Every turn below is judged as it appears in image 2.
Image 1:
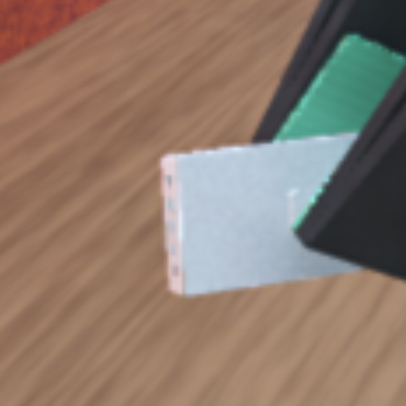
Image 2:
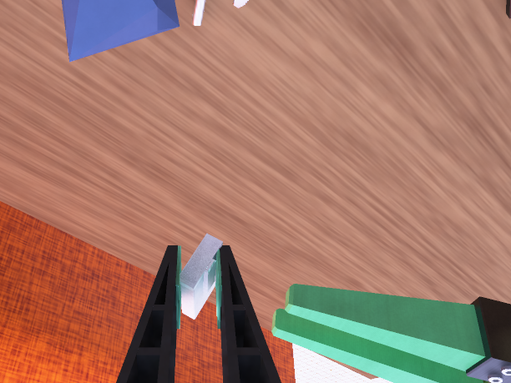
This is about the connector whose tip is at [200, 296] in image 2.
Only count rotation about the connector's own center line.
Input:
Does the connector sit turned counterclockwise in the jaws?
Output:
No
